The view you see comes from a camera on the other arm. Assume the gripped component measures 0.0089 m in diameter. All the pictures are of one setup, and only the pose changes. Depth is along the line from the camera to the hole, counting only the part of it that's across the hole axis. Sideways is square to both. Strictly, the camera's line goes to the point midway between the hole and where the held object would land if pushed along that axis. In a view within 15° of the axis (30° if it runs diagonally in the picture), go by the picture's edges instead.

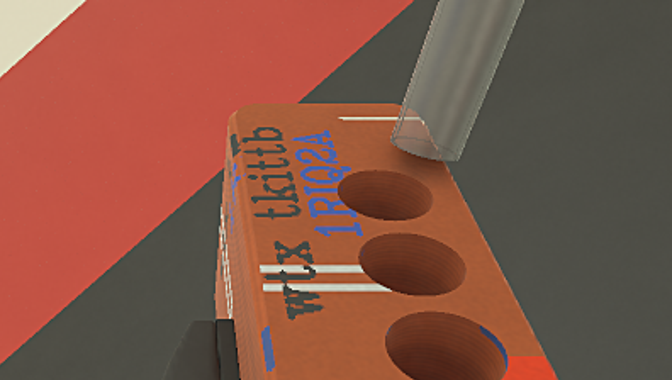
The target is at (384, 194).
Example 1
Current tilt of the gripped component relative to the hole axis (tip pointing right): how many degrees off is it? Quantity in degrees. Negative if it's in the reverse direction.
-5.4
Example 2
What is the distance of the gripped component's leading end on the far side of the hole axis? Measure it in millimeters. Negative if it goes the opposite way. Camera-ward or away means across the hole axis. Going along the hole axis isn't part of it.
10.6
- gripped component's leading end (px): (424, 148)
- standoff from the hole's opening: 1.3 mm

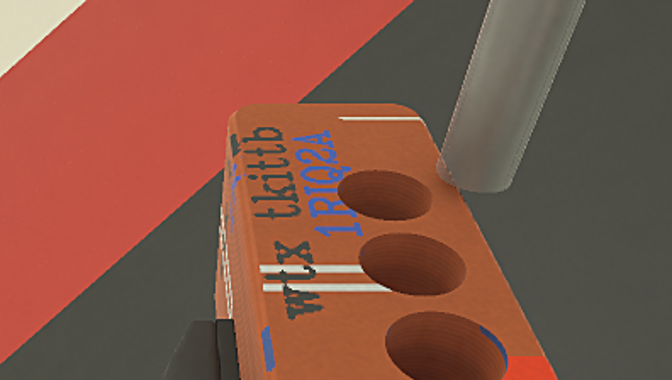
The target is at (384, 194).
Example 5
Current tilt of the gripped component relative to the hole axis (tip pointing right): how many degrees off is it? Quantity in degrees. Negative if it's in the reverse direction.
-1.1
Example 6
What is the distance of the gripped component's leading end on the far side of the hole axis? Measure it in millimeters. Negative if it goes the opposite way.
6.8
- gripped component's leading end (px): (473, 174)
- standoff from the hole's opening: 1.1 mm

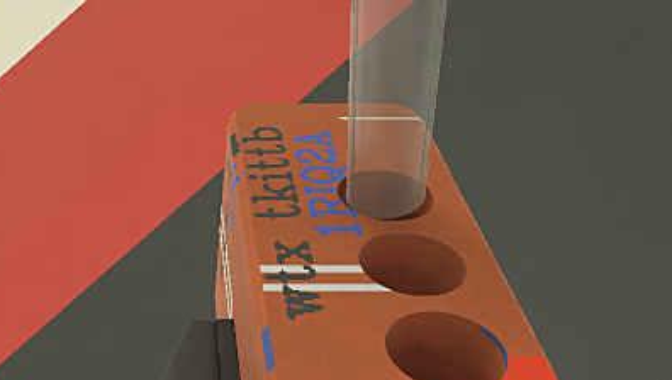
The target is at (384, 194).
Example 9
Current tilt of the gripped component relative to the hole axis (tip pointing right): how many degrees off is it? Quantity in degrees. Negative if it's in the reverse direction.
8.9
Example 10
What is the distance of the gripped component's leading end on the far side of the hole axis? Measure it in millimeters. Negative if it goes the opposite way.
-2.0
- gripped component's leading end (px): (385, 196)
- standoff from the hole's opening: 0.9 mm

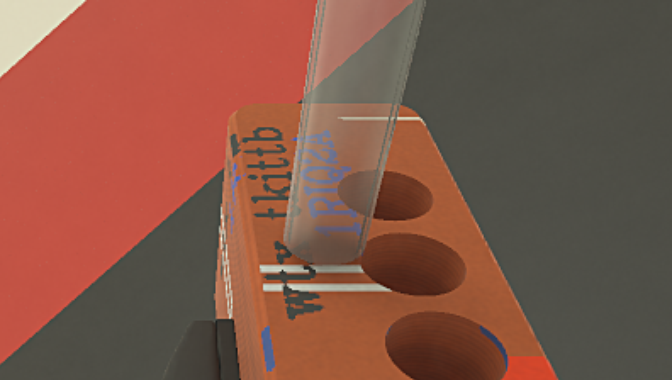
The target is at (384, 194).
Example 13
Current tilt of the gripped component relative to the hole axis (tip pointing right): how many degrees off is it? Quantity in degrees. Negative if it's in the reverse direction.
0.1
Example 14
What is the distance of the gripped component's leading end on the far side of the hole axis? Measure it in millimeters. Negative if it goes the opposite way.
-13.4
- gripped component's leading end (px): (324, 240)
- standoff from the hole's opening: 1.1 mm

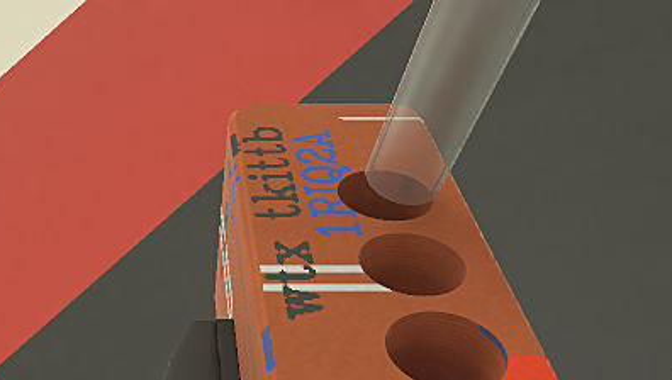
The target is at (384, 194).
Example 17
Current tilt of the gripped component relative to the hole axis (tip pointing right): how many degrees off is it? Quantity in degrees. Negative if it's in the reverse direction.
-8.2
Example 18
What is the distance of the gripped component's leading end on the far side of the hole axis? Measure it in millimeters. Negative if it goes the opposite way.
-0.5
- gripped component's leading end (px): (402, 178)
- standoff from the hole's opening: 2.7 mm

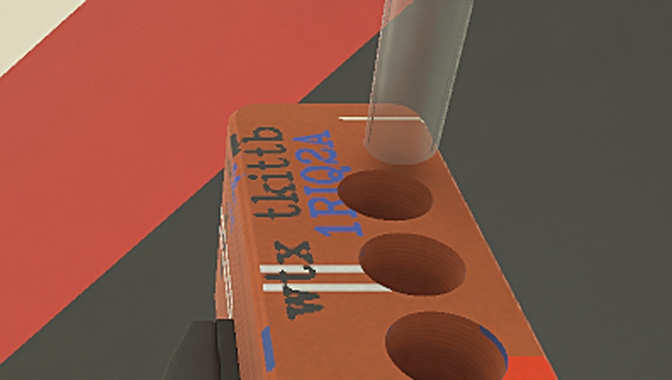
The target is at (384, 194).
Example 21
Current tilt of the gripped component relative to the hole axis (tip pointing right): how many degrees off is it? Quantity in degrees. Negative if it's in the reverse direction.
3.0
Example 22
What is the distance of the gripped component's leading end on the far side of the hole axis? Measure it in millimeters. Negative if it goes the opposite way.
7.3
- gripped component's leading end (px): (400, 142)
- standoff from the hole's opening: 3.1 mm

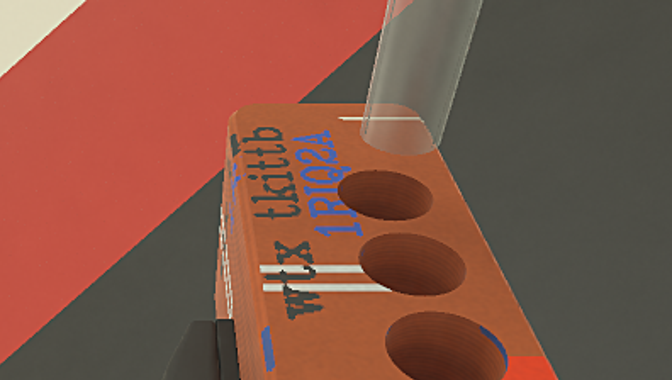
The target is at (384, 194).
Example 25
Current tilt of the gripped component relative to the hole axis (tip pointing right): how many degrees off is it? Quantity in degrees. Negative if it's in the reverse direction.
0.0
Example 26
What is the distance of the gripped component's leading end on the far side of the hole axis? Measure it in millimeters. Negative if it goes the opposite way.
0.0
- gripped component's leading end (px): (400, 135)
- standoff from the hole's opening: 7.6 mm

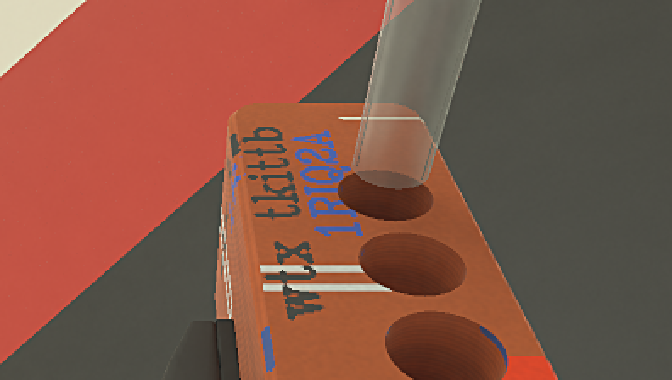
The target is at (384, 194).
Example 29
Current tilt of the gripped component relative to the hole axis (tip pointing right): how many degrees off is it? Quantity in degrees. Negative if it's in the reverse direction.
0.0
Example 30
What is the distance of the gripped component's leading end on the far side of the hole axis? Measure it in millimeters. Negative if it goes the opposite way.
0.1
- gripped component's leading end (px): (390, 168)
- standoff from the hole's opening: 3.3 mm
